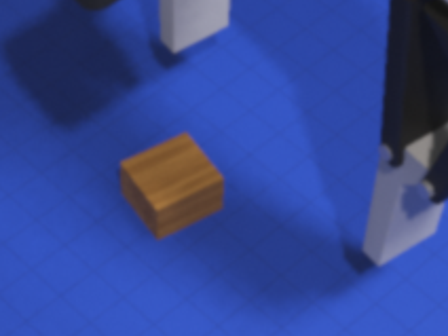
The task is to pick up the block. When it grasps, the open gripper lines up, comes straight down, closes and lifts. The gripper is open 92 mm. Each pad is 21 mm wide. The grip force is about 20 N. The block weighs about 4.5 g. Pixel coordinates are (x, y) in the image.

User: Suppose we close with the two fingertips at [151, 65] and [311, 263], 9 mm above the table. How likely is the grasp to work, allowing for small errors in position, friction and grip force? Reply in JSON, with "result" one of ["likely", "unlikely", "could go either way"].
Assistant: {"result": "could go either way"}
